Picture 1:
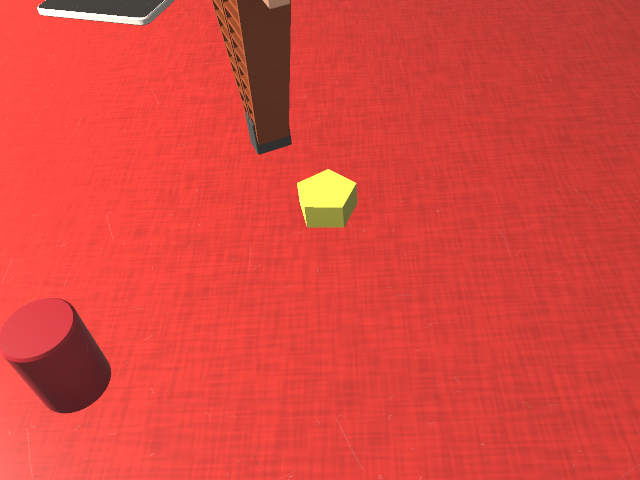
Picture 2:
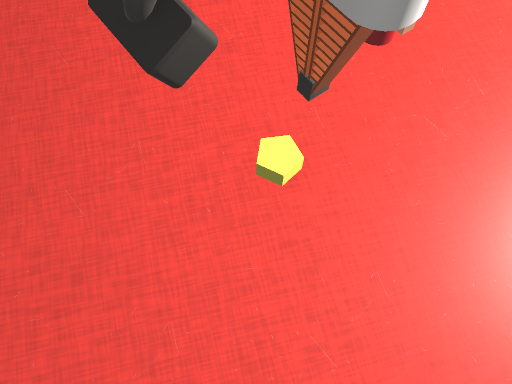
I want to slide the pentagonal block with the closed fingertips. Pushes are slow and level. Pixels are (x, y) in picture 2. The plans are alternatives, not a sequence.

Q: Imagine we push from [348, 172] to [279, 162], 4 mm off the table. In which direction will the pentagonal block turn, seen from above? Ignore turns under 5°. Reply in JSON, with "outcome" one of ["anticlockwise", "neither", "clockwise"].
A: {"outcome": "neither"}

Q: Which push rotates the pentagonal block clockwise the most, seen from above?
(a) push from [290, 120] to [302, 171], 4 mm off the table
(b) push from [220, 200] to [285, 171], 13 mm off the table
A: (a)
